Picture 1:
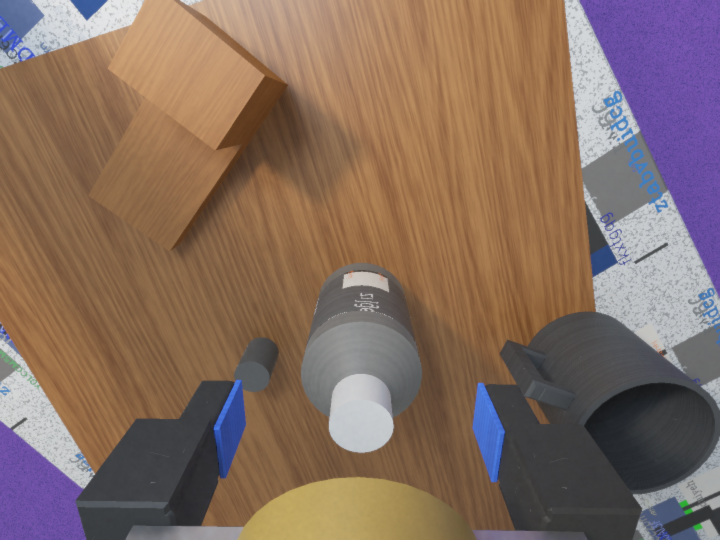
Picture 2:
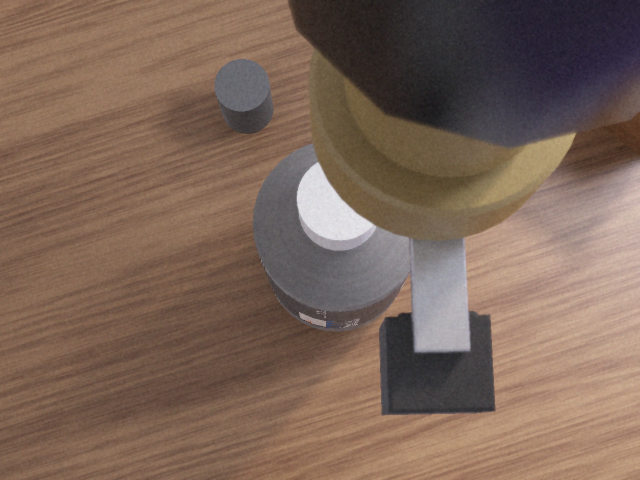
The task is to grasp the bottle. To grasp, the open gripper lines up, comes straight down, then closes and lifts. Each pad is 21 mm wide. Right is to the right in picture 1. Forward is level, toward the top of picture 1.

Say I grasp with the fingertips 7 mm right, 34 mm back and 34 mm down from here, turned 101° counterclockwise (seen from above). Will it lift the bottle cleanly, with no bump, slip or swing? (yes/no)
yes
